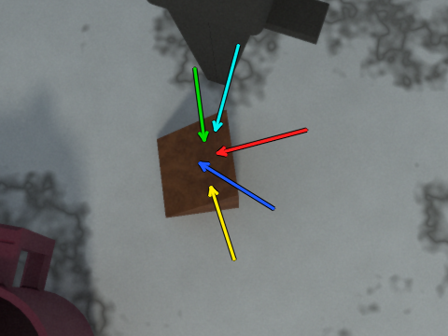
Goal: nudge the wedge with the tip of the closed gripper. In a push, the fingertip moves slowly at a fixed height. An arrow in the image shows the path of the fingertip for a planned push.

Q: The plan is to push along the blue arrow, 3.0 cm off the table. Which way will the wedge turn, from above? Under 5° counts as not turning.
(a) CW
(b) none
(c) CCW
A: a
